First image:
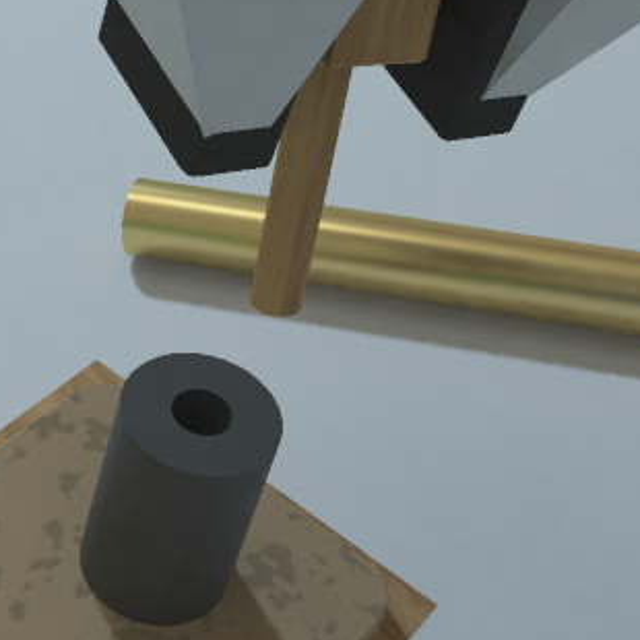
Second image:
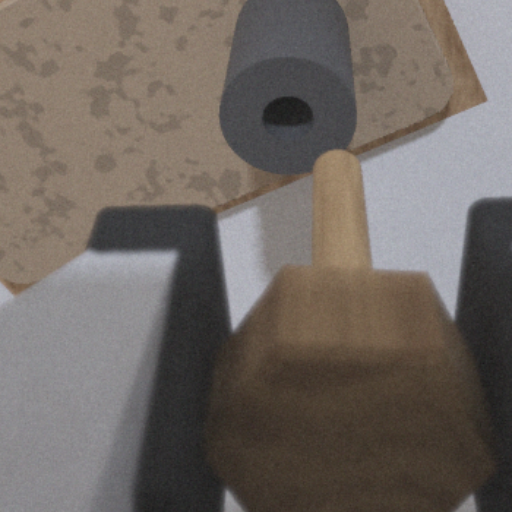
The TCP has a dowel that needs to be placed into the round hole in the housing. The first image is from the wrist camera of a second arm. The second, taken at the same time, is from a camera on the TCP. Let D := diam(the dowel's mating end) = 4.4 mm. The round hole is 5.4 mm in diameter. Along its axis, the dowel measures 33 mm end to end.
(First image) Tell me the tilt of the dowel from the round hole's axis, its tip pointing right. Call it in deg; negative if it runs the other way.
5.8
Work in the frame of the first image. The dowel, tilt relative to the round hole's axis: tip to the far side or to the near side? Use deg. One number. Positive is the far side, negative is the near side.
-6.2
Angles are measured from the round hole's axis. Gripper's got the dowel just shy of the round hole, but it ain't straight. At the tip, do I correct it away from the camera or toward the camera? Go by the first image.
Away
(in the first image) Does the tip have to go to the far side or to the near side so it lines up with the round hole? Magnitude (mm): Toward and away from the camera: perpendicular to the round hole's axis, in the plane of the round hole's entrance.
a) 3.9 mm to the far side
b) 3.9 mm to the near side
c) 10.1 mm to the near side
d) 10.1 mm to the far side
b
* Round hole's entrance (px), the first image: (202, 412)
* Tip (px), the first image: (275, 301)
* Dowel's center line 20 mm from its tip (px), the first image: (318, 88)
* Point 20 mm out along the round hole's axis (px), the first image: (257, 236)
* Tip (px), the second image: (337, 172)
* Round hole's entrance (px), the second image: (288, 118)
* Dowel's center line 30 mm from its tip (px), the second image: (349, 419)
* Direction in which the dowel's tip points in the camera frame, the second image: [0.01, -0.40, 0.92]
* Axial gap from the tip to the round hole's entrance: 11.1 mm
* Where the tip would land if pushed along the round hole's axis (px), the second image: (334, 109)
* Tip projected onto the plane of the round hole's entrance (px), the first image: (244, 393)
